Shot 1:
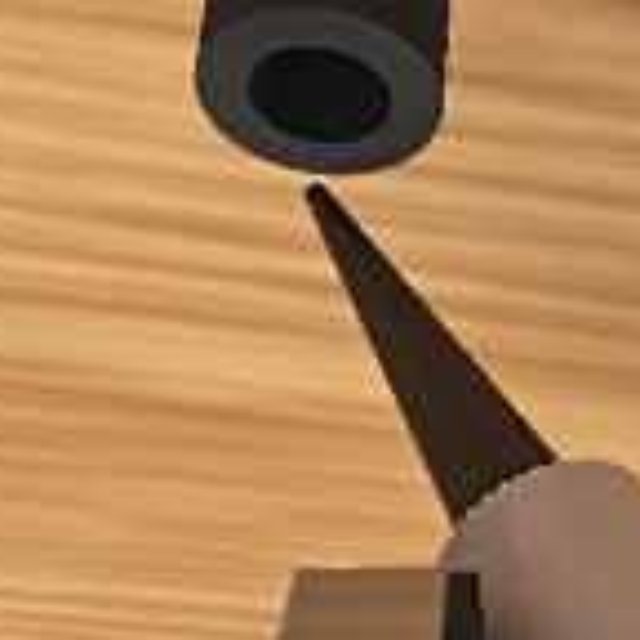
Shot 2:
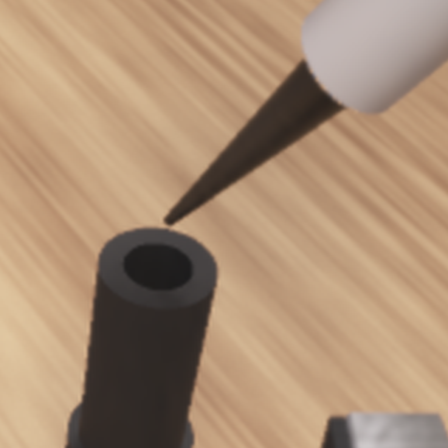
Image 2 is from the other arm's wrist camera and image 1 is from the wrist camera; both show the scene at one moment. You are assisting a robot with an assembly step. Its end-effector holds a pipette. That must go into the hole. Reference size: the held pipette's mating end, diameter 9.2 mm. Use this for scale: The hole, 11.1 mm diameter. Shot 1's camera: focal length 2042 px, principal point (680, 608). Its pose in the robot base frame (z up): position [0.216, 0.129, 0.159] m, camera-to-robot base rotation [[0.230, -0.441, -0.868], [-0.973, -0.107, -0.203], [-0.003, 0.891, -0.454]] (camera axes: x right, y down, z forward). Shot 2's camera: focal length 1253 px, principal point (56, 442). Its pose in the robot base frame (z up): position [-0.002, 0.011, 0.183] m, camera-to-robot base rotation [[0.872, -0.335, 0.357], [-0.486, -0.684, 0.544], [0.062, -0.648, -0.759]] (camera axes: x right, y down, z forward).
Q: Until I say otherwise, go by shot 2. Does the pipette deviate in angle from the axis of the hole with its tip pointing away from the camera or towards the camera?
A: away
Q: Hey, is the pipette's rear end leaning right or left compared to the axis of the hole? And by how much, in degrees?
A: 29° right
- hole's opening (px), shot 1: (319, 96)
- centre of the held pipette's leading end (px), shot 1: (314, 192)
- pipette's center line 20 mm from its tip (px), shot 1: (421, 359)
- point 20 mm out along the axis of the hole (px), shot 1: (296, 313)
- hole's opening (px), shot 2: (158, 266)
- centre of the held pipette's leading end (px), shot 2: (168, 221)
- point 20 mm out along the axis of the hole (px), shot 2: (175, 162)
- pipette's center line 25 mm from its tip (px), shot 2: (274, 127)
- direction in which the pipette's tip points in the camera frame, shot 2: [-0.50, 0.37, 0.78]
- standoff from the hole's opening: 9.2 mm
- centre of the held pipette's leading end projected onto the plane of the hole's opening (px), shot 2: (160, 267)
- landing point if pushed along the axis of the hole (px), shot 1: (325, 95)
